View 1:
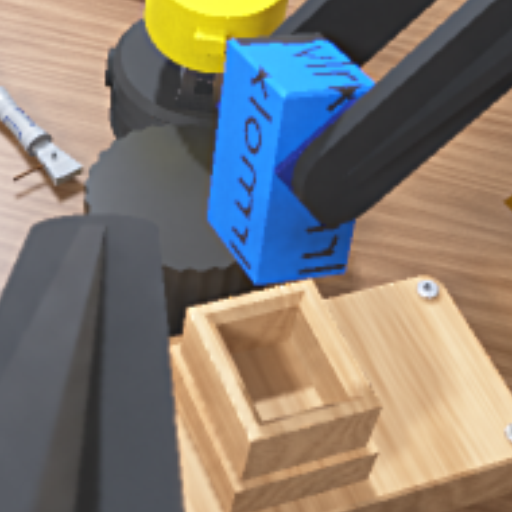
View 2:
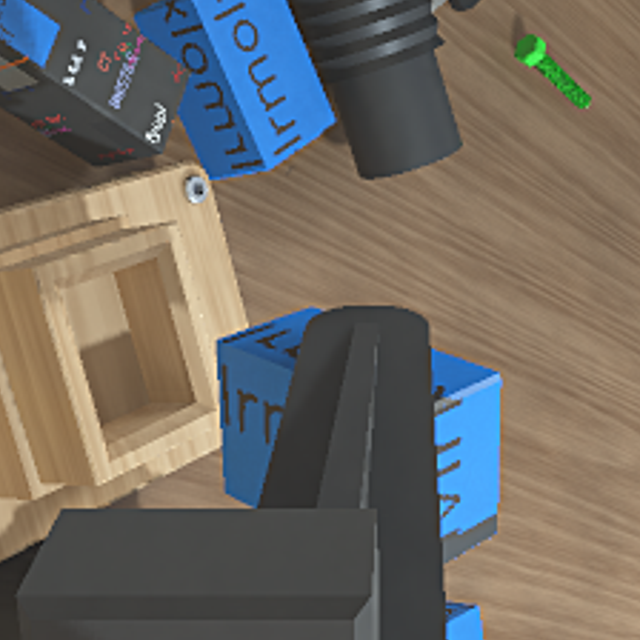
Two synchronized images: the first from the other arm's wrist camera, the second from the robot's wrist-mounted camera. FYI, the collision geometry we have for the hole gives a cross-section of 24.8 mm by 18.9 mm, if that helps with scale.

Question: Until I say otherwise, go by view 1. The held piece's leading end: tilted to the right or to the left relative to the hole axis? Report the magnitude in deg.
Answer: Right, 4 deg

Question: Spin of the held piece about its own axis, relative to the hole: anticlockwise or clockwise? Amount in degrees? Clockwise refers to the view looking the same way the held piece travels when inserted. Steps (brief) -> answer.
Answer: Across its leading end, its midline runs from (233, 253) to (313, 243)
Matched to the hole, that would run from (234, 254) to (312, 242)
So it's rolled about 2° clockwise
Final answer: Clockwise, 2 deg

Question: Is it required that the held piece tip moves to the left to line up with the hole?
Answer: No

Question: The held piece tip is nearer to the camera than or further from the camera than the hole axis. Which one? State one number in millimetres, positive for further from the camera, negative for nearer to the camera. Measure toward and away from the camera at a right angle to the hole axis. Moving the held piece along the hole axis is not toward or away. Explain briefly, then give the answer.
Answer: View 1: leading end at (273, 248), hole at (283, 355)
View 2: leading end at (265, 397), hole at (139, 348)
Let g be the gap along the axis, d the offset away from view 1's camera, and s the offset to the right in view 1
s ≈ -6.8 mm
In view 1 it looks 19.0 mm out along the axis: 0.62 g + 0.79 d + 0.02 s = 19.0
In view 2 it looks 17.6 mm out along the axis: 0.61 g - 0.25 d - 0.75 s = 17.6
Solving: g = 23.0 mm, d = 6.2 mm
Final answer: 6.2

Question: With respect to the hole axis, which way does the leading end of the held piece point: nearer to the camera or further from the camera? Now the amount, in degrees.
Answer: Nearer, 16 deg

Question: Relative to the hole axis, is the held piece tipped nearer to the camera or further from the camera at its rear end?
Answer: Further
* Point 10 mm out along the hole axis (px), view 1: (291, 324)
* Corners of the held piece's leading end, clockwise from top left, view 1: (211, 223), (288, 214), (339, 274), (257, 285)
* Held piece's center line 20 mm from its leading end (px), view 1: (288, 152)
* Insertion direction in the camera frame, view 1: [-0.07, 0.58, 0.81]
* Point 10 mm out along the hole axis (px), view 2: (181, 346)
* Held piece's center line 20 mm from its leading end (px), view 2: (361, 439)
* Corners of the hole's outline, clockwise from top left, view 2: (68, 289), (164, 256), (204, 402), (113, 446)
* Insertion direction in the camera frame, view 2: [-0.76, 0.06, 0.64]
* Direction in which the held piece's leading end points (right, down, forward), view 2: [-0.73, -0.24, 0.64]
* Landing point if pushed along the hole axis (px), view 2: (165, 398)
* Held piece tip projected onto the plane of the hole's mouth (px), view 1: (256, 323)

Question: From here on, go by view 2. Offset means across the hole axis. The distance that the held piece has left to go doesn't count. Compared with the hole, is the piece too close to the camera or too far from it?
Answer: Too far

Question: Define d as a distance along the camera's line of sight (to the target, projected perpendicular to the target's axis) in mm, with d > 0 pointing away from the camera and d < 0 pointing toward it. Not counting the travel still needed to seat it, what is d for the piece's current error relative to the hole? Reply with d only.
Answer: 4.8
